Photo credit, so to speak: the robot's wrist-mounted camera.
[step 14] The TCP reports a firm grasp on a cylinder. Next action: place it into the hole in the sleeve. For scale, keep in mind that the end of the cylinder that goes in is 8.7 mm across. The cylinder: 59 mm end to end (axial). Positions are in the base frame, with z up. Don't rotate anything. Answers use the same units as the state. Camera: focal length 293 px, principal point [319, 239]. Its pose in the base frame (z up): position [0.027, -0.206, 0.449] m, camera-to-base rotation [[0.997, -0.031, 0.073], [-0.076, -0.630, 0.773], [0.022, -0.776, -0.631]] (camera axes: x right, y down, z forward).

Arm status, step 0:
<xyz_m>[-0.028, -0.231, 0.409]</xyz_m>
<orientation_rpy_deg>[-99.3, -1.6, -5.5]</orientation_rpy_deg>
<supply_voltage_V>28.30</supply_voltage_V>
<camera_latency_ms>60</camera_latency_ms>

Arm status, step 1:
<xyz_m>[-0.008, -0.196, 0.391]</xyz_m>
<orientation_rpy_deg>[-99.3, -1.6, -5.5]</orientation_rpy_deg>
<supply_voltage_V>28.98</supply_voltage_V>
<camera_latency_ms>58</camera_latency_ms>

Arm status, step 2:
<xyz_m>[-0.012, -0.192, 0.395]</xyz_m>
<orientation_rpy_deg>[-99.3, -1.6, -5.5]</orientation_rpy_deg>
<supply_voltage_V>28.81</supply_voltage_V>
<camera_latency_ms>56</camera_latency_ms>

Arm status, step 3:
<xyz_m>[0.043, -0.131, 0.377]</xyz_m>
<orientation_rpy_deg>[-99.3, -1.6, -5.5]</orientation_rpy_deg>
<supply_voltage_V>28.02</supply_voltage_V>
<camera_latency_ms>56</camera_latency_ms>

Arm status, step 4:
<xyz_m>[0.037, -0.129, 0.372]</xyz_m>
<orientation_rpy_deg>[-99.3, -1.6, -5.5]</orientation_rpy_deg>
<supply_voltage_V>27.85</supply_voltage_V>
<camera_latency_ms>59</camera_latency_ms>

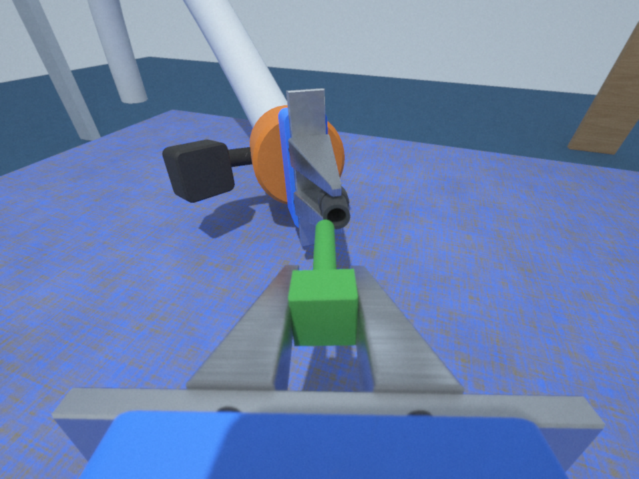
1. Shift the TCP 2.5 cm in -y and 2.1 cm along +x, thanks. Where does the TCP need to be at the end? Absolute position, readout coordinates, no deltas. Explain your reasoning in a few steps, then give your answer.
Now at [0.037, -0.129, 0.372]
Move by [0.021, -0.025, 0.000]
x: 0.037 + 0.021 = 0.058
y: -0.129 - 0.025 = -0.154
z: 0.372 + 0.000 = 0.372
Answer: [0.058, -0.154, 0.372]
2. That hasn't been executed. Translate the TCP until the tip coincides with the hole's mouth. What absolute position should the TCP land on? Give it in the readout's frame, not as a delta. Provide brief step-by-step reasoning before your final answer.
Now at [0.037, -0.129, 0.372]
Move by [0.005, 0.001, 0.005]
x: 0.037 + 0.005 = 0.042
y: -0.129 + 0.001 = -0.128
z: 0.372 + 0.005 = 0.377
Answer: [0.042, -0.128, 0.377]
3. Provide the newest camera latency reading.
59 ms
